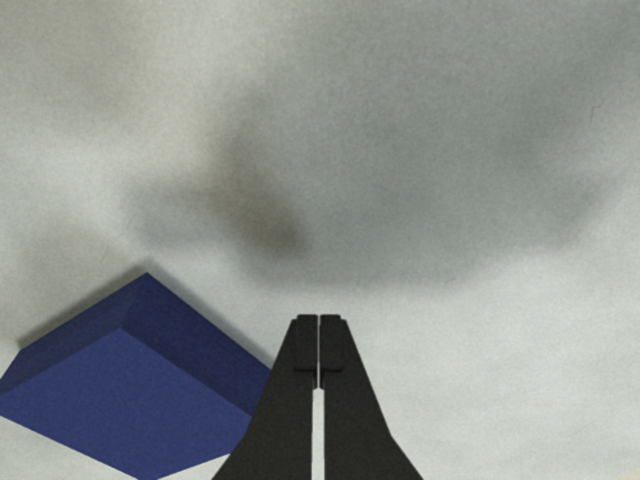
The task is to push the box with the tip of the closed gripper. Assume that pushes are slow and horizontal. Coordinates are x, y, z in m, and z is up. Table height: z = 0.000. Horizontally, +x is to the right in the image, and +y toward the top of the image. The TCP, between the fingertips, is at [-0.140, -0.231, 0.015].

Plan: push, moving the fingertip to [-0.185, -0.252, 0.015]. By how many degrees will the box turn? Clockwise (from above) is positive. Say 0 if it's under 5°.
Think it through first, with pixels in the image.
The push goes from [318, 324] to [169, 370].
In the image, it goes mostly left.
The center of mass is at [146, 392]. Projected to the push's height, it's at [142, 405].
The push's line passes above the center of mass.
Pushing left, above the center of mass, turns it counterclockwise.
Answer: -12

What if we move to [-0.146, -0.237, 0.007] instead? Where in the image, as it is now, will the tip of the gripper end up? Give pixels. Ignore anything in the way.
[298, 316]

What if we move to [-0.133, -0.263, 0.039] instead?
[345, 471]
